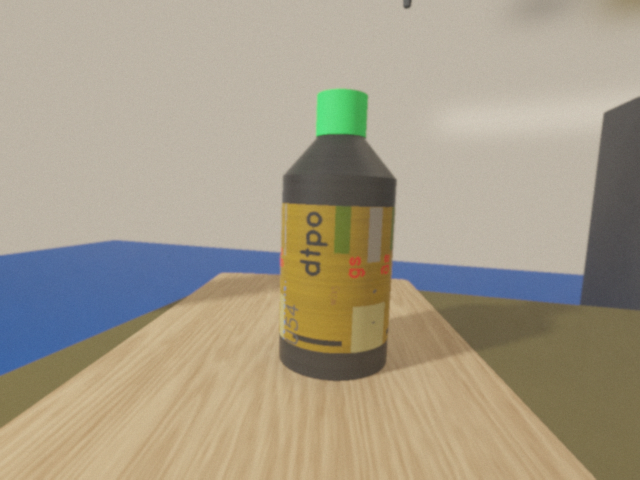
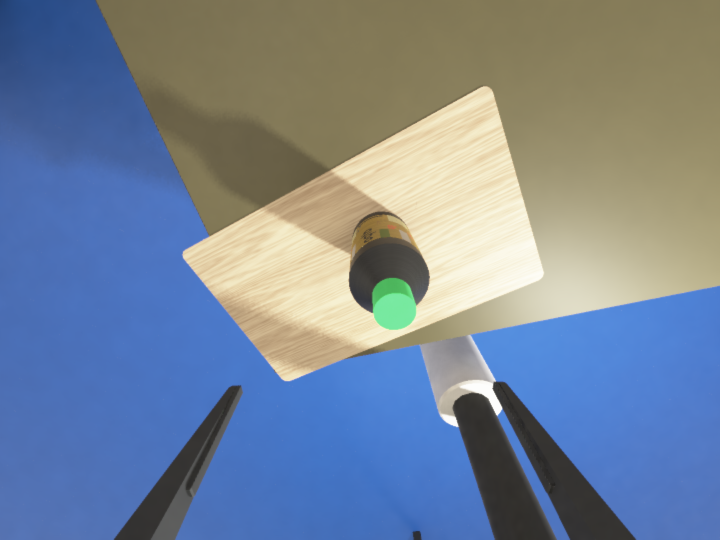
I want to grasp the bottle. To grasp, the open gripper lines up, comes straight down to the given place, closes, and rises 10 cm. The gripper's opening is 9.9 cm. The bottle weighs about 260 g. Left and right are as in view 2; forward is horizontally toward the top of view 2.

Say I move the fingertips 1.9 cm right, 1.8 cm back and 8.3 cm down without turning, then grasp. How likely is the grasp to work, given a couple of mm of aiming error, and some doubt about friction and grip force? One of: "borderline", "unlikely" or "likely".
borderline

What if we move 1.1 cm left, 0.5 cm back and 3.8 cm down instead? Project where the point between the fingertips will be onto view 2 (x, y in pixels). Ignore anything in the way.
[343, 338]

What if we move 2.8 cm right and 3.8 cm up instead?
[470, 494]
